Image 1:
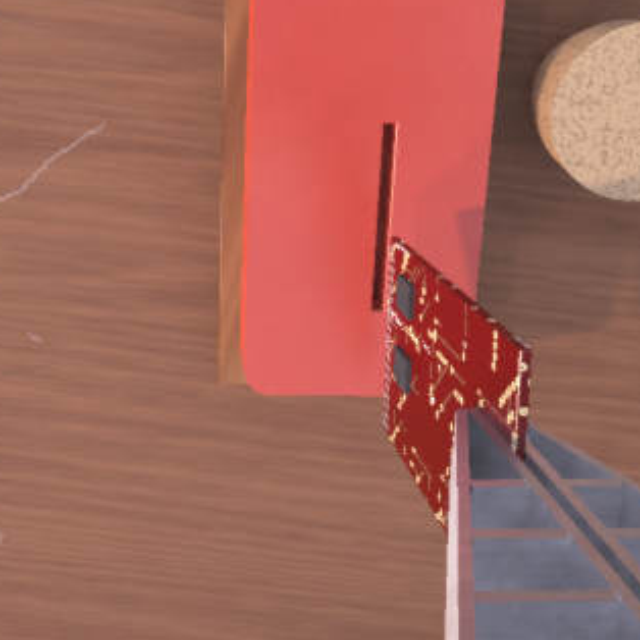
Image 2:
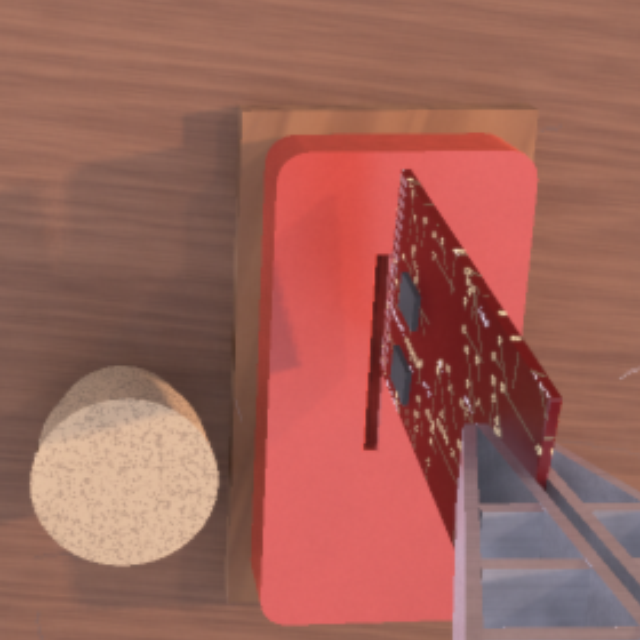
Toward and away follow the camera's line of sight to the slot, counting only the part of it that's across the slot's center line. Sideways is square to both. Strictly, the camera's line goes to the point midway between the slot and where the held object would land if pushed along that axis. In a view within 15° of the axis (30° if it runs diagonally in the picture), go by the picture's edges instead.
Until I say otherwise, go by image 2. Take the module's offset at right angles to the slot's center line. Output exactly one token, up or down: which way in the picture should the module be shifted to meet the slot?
down
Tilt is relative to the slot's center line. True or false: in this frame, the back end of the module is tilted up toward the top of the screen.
False
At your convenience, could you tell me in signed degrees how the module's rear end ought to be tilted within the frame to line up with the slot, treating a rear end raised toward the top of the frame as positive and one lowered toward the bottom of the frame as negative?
+7°
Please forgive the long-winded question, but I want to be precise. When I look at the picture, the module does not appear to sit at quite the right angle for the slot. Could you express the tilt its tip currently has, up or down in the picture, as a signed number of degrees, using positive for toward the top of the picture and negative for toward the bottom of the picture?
+7°
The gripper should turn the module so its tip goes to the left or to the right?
So the tip goes to the left.
